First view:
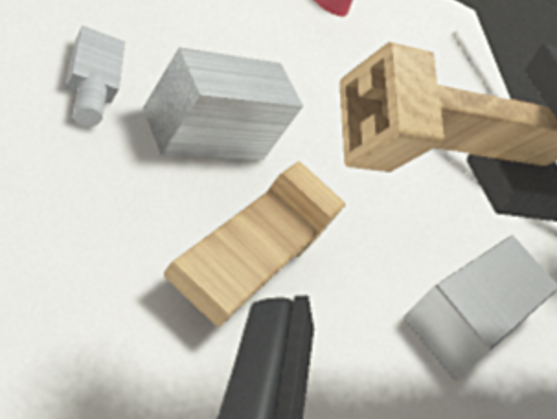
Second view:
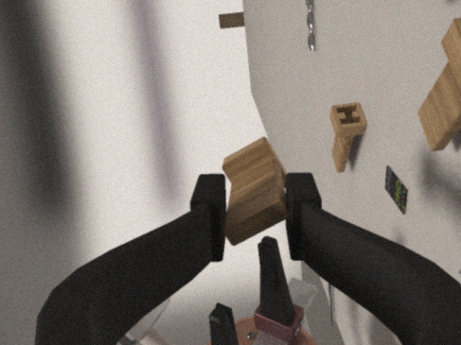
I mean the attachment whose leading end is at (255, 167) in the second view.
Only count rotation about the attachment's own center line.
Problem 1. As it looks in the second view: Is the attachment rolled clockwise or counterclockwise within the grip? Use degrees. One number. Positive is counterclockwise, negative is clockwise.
29

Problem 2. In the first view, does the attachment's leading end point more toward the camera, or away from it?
toward

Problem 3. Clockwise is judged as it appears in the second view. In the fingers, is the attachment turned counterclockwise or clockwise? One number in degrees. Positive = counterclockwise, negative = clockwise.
29
